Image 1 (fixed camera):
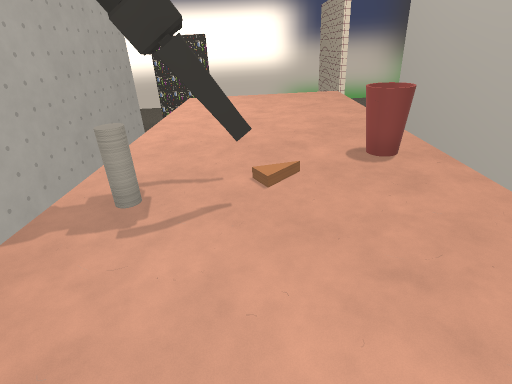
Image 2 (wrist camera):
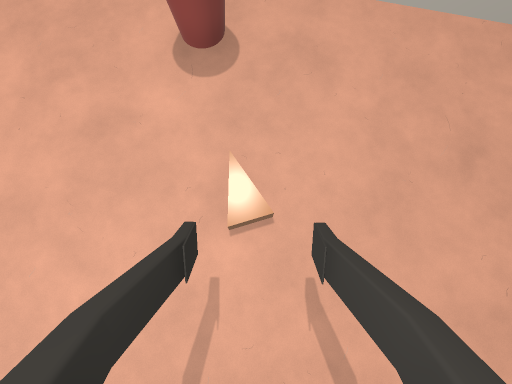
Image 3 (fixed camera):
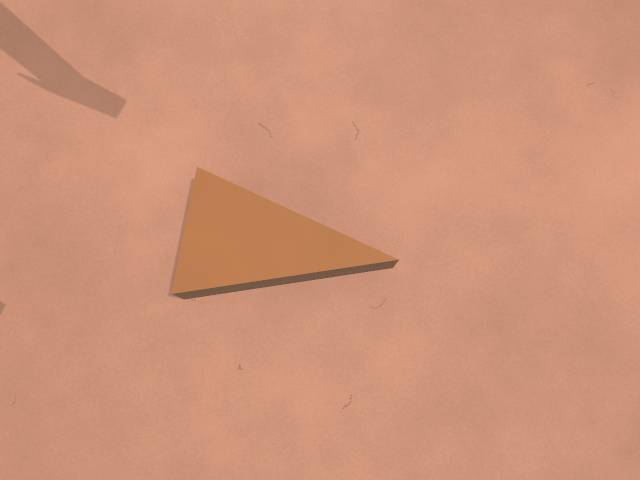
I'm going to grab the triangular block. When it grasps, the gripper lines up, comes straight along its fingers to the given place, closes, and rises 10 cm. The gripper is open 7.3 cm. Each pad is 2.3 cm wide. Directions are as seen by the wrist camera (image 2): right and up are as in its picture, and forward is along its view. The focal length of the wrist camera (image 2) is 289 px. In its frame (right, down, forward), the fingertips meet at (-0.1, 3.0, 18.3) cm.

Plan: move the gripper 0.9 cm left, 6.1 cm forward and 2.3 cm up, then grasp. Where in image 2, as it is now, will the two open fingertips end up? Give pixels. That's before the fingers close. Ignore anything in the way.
(201, 199) and (287, 200)

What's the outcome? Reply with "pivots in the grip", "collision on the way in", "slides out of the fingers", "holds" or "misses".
misses
